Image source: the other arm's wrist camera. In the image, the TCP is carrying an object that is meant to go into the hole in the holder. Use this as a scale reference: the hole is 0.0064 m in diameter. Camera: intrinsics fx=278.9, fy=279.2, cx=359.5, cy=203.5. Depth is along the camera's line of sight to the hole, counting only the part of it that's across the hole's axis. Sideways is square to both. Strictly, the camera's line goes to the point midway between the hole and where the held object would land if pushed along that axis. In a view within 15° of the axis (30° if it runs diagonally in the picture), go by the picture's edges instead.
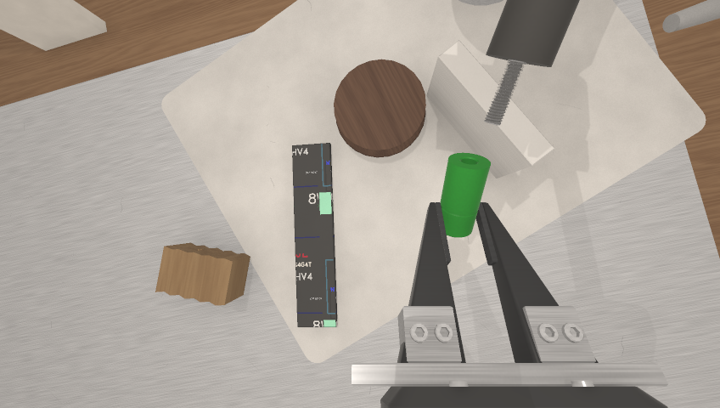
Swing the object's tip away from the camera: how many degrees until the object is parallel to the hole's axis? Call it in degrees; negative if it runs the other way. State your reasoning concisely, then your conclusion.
If it were straight, the object would be seen about 75° from end-on
It's seen about 82° from end-on
Its tail end leans 82 - 75 = 7° away from the camera, so its tip points toward the camera
Final answer: 7

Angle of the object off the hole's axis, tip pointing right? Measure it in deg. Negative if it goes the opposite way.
-8

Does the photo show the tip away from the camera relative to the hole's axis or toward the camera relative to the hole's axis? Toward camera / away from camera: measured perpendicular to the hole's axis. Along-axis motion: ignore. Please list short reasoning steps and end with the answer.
Tip at (492, 123), hole at (469, 160)
Gap along the axis ≈ 16.2 mm
Pushed straight in, it lands at (481, 164)
Its miss has a component of 2.0 px toward the camera
Scale that way ≈ 0.99 px/mm
Offset = 2.0 / 0.99 = 2.0 mm
Final answer: Toward
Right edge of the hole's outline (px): (477, 162)
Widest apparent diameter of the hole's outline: 17 px
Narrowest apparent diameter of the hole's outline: 6 px
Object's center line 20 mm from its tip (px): (517, 61)
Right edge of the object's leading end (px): (500, 125)
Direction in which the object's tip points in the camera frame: [-0.18, 0.86, 0.48]
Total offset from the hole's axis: 5.2 mm
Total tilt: 11 degrees
